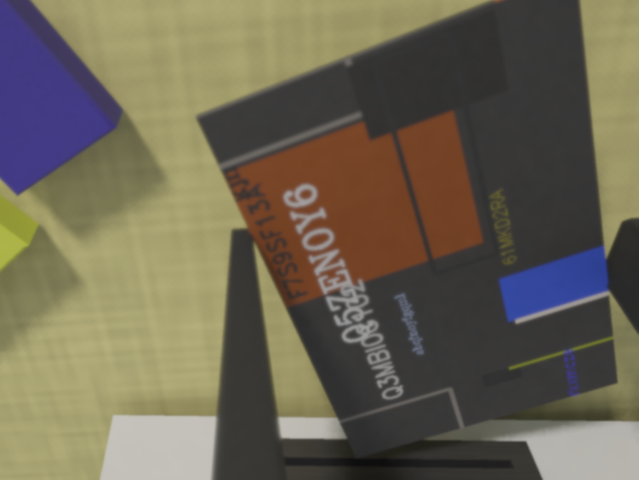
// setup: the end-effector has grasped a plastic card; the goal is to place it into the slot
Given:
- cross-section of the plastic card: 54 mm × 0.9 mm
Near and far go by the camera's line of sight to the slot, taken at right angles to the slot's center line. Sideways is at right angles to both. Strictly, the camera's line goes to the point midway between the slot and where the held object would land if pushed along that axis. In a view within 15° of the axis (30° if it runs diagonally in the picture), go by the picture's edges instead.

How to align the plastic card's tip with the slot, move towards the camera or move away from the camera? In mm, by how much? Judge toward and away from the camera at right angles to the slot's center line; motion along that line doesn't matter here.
8.0 mm towards

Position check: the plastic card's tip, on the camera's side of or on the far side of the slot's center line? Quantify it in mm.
8.0 mm to the far side

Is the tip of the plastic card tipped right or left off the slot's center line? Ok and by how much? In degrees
19° right

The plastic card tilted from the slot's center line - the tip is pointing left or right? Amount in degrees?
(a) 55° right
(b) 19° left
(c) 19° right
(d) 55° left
c

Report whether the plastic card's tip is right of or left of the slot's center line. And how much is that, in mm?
17.1 mm right

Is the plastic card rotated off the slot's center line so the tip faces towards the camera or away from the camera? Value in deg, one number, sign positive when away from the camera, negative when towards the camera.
+12

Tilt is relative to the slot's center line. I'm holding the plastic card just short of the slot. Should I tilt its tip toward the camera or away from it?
Toward the camera.

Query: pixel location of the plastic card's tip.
(482, 420)

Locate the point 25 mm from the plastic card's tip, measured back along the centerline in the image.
(459, 340)

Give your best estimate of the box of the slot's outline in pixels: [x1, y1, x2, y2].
[254, 456, 513, 468]

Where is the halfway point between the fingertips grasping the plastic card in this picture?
(432, 251)

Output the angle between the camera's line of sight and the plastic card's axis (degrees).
36

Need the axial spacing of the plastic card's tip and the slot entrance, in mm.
12.6

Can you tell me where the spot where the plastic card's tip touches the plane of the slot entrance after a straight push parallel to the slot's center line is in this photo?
(470, 461)
